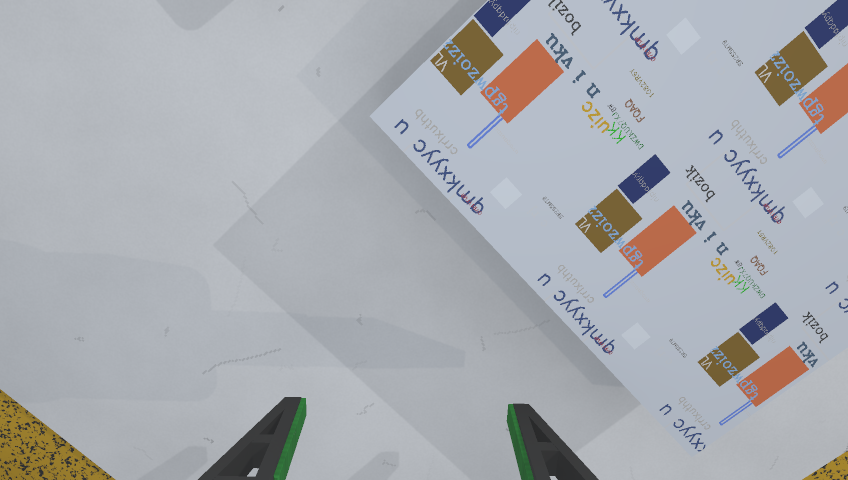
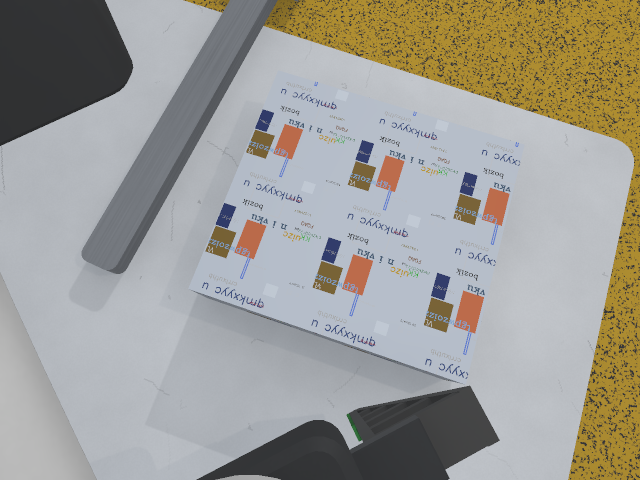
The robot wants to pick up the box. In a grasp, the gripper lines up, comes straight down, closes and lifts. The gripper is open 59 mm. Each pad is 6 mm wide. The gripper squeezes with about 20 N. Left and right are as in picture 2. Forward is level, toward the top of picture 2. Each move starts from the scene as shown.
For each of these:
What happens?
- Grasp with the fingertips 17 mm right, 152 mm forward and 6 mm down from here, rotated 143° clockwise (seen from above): A finger hits the box on the way in.
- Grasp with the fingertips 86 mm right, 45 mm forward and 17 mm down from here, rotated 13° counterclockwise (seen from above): It slips out as the fingers close.
